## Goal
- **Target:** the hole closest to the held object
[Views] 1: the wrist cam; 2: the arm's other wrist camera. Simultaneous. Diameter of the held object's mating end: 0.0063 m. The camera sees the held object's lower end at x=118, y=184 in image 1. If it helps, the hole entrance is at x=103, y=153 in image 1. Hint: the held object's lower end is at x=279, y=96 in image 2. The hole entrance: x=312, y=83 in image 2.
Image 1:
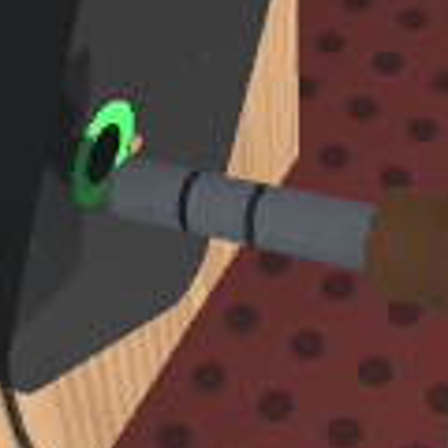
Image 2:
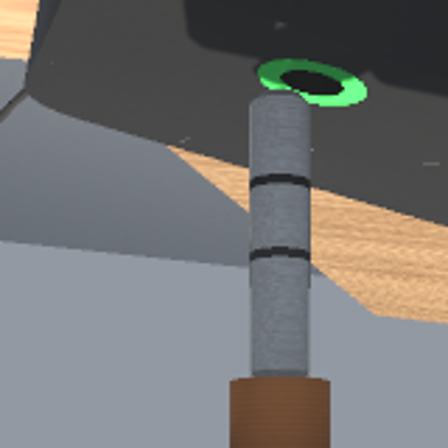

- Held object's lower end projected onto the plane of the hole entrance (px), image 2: x=283, y=77

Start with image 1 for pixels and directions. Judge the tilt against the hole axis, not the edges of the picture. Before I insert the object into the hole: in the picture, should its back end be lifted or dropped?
Dropped

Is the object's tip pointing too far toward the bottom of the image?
Yes
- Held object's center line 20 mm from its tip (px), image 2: x=279, y=286

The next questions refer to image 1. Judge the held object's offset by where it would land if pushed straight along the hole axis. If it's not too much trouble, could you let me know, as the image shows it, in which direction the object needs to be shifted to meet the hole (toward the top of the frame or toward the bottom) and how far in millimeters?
Toward the top of the frame, 2.4 mm

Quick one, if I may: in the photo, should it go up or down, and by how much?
Up, 2.4 mm
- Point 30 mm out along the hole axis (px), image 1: x=367, y=255
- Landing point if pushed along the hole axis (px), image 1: x=102, y=178

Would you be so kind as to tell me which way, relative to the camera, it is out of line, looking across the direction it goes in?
Away from the camera

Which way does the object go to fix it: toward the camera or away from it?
Toward the camera, 1.9 mm.

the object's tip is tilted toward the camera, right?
no

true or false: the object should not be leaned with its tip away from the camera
true
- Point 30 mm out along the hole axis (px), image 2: x=259, y=363

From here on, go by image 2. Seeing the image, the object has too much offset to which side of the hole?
The left

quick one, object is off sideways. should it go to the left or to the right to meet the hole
to the right

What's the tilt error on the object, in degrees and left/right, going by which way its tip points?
11° left

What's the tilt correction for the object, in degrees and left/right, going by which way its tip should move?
11° right
